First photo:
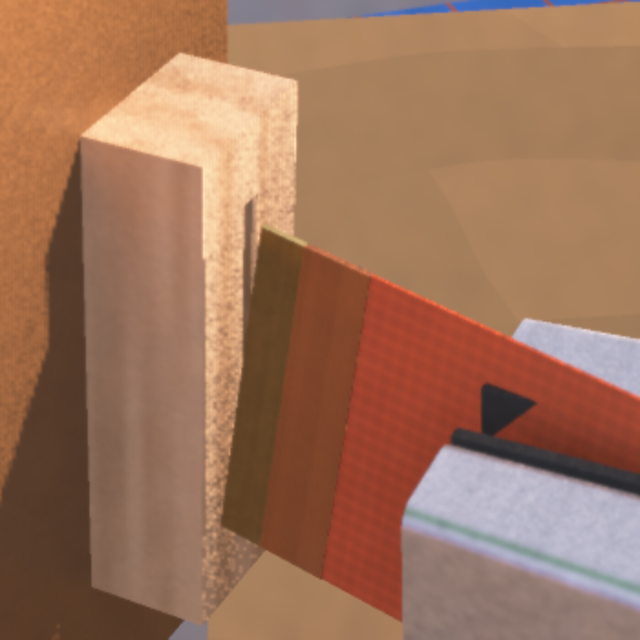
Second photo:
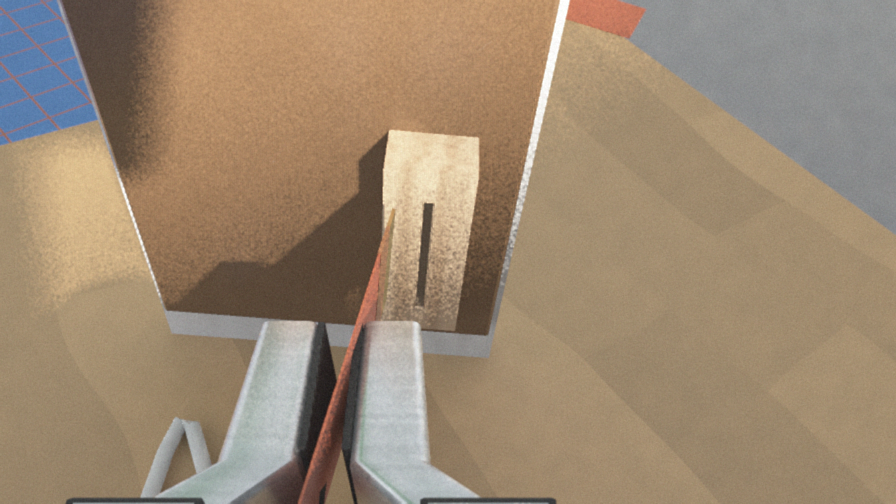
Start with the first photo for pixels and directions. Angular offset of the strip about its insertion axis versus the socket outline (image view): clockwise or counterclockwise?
clockwise
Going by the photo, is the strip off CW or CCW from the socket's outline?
It's off 2.9° CW.
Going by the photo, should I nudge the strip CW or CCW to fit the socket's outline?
Nudge it 2.9° CCW.
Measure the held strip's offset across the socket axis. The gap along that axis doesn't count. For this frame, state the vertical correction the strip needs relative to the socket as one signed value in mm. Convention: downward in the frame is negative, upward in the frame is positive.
+2 mm
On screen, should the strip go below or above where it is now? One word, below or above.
above
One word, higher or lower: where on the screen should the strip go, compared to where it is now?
higher
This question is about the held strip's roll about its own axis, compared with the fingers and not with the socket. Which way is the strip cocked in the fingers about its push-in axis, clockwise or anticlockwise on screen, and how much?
clockwise, 7.3°
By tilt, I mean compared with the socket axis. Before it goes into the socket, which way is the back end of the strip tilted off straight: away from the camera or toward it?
The back end is tilted 3.9° toward the camera.
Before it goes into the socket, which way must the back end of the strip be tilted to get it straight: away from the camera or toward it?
The back end must be tilted 3.9° away from the camera.
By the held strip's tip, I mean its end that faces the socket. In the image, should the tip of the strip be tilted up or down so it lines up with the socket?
down
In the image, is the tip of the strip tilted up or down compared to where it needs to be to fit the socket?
up
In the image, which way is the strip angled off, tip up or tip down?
Tip up
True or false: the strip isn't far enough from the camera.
True
